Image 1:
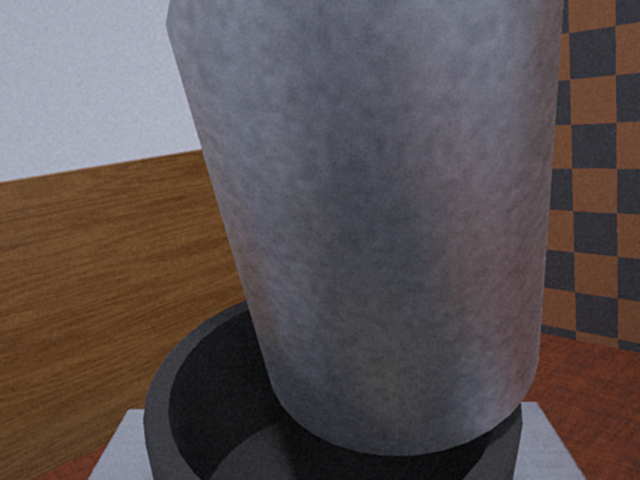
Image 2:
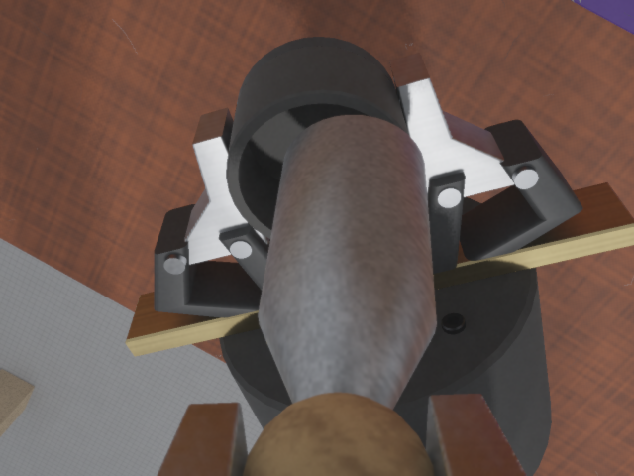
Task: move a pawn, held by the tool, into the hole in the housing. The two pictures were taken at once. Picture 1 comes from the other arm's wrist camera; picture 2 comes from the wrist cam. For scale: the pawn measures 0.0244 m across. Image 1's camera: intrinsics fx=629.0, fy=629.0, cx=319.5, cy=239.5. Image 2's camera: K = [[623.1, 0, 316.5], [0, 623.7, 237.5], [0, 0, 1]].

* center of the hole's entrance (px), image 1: (331, 383)
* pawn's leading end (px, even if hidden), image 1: (398, 344)
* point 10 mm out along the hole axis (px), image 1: (329, 293)
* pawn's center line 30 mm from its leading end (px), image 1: (361, 15)
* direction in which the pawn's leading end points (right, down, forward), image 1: [0.15, 0.80, 0.58]
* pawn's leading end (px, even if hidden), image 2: (353, 171)
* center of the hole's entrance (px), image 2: (320, 179)
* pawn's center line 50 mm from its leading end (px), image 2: (340, 450)
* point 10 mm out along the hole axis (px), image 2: (322, 212)
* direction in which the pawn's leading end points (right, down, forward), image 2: [0.07, -0.73, 0.68]
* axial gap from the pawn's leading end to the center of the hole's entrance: 3 mm
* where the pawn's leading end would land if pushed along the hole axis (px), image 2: (352, 162)
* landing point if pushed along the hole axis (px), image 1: (397, 369)

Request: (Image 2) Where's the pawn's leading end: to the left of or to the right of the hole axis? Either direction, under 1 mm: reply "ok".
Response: right

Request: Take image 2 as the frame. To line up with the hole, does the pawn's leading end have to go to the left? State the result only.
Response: yes

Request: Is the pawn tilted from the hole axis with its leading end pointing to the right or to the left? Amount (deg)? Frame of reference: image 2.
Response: right, 6 deg

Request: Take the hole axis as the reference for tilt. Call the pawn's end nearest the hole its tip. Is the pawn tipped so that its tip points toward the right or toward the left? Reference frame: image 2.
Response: Its tip points toward the right.

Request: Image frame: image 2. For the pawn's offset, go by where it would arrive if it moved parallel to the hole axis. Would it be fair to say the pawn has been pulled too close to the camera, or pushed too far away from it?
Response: pulled

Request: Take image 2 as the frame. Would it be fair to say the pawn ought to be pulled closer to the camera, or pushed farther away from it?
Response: pushed

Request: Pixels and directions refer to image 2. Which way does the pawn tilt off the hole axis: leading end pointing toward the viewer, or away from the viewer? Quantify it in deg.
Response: toward, 8 deg

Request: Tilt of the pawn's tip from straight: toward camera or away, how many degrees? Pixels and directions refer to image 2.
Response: Toward, 8°

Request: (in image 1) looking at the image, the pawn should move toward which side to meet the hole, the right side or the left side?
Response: the left side

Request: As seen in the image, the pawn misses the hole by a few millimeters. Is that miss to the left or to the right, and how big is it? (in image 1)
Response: To the right, 6 mm

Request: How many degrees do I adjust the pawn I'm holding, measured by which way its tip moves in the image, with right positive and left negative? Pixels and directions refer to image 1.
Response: -7°

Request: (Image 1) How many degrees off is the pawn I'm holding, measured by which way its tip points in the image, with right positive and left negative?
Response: 7°

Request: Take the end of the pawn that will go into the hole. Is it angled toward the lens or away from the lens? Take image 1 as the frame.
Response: Away from the lens

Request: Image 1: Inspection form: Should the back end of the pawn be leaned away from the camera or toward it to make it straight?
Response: The back end should be leaned 7° away from the camera.

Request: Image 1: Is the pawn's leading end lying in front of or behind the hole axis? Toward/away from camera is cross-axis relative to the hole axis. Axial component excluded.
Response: behind
